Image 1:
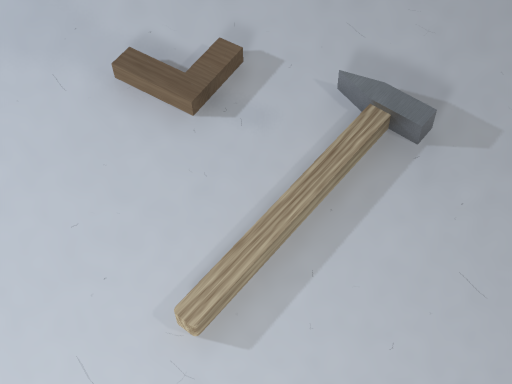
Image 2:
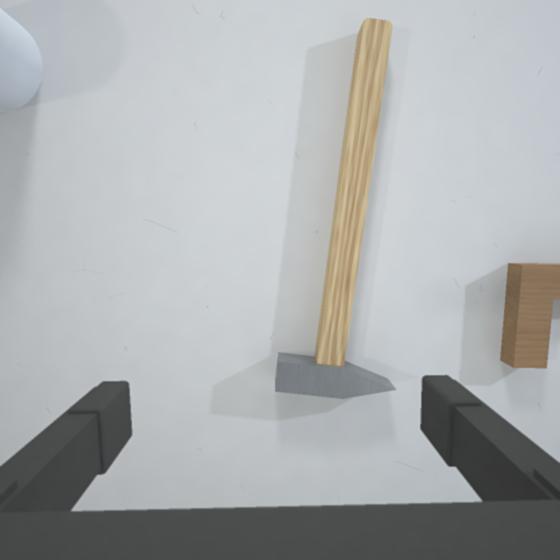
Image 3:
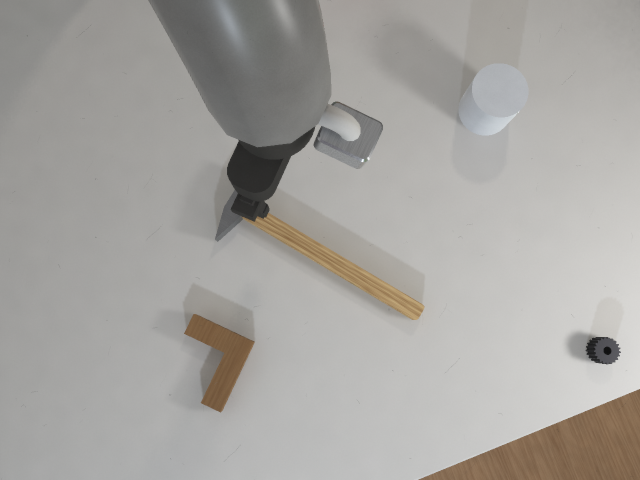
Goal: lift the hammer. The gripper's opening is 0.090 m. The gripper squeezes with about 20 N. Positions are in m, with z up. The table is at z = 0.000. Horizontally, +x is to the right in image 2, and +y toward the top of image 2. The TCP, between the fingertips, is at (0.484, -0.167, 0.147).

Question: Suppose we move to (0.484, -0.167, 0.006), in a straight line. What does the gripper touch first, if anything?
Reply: The hammer

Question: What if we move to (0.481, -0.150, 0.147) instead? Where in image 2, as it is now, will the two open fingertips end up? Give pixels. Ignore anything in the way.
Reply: (120, 354) and (414, 349)

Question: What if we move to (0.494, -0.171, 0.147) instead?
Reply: (167, 420) and (453, 414)

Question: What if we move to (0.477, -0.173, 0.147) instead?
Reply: (112, 426) and (399, 420)

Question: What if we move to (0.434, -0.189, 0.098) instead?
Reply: (62, 406) and (265, 402)
